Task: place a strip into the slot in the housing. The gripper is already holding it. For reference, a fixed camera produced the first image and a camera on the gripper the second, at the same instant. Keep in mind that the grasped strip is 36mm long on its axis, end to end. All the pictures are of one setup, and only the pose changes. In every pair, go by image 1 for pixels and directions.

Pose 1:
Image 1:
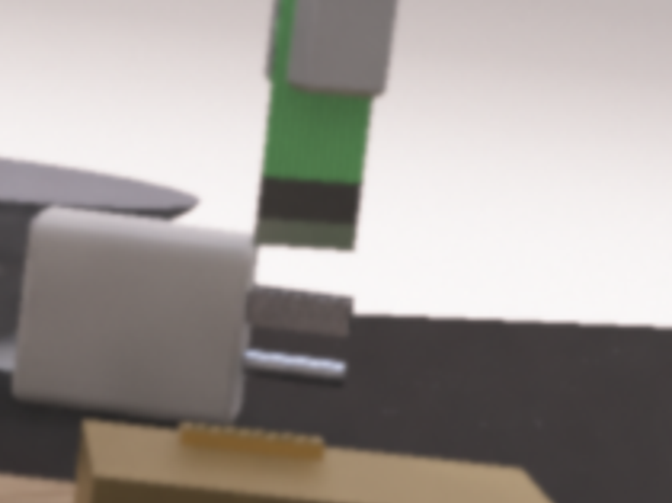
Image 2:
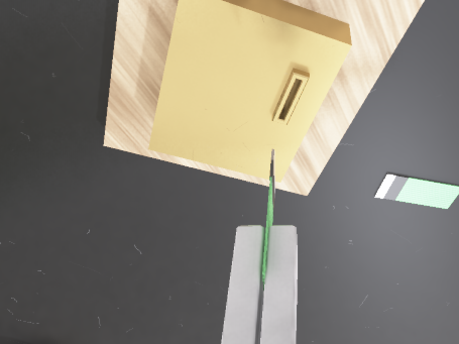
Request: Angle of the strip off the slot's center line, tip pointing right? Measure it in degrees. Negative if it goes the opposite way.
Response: +1

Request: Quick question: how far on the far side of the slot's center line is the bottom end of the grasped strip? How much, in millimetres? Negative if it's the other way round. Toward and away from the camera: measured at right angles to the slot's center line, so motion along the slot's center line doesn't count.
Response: -2.1

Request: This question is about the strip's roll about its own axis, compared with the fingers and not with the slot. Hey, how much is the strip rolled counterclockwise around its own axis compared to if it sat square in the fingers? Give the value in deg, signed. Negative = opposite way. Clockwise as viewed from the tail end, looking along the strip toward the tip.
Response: -3
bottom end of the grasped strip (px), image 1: (303, 249)
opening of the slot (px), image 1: (252, 432)

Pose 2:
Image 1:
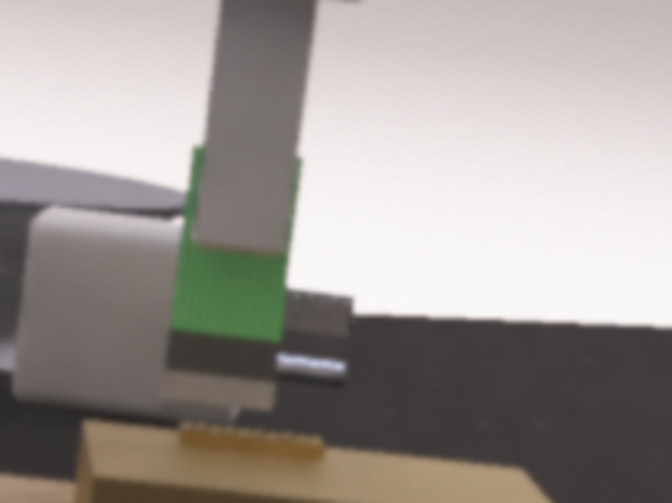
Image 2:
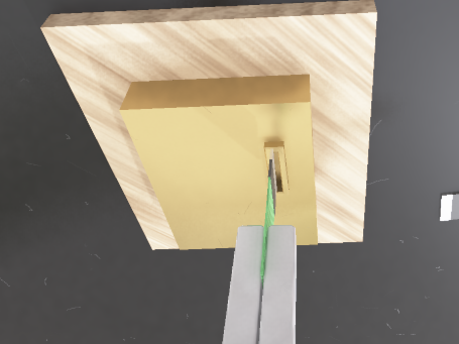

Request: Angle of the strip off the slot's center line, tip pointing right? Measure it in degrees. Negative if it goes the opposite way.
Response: 0

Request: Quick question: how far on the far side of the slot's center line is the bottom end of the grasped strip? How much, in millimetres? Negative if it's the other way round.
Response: -0.7

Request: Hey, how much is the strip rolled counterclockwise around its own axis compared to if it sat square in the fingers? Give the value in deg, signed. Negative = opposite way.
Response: 0
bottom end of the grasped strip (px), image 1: (216, 403)
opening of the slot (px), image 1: (252, 432)

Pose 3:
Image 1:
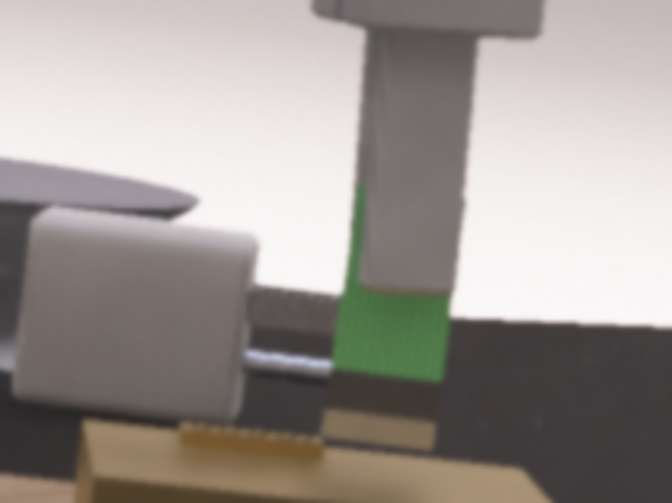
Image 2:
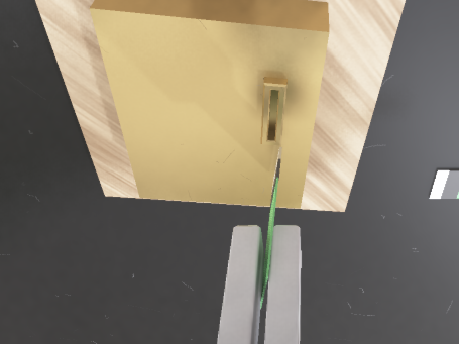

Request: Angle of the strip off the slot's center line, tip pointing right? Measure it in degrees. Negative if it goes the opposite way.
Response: 0

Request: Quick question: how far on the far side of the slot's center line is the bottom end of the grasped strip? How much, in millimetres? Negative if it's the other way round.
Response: +4.1

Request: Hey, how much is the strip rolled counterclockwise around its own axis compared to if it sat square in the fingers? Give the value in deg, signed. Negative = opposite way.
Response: -10
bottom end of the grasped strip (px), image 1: (376, 442)
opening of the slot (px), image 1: (252, 432)

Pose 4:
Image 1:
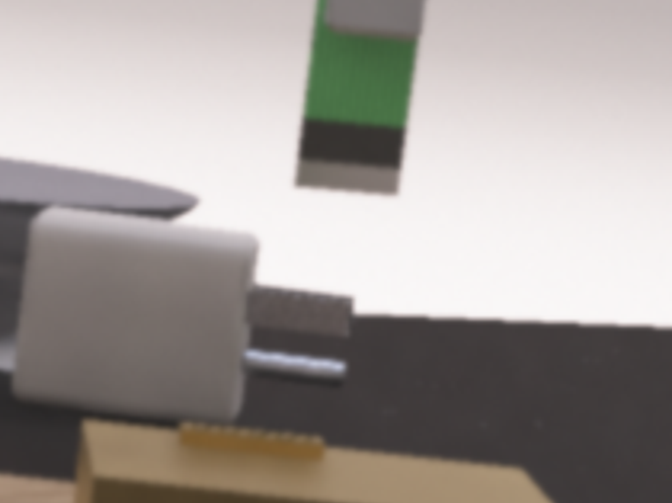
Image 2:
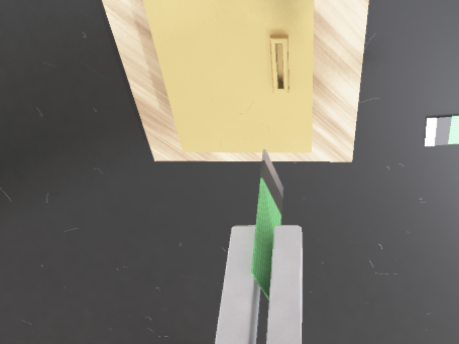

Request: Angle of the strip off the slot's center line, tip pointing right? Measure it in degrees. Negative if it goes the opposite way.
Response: 0

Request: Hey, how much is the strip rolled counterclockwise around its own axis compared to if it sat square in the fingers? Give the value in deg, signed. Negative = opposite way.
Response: +14
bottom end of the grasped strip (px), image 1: (345, 192)
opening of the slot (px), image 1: (252, 432)

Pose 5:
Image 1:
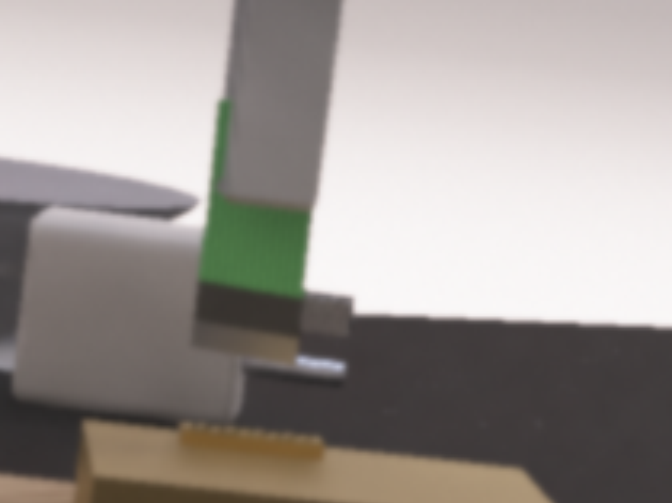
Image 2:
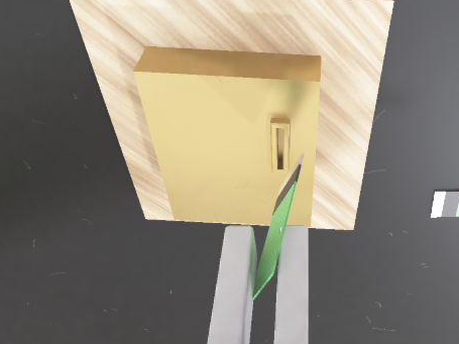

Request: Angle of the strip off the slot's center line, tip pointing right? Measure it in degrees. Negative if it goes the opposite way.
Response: +1

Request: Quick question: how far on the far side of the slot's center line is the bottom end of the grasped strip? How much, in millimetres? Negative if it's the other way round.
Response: +3.9

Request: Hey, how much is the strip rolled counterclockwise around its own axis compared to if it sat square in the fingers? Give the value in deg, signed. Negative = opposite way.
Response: -24
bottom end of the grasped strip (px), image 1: (243, 356)
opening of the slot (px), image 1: (252, 432)
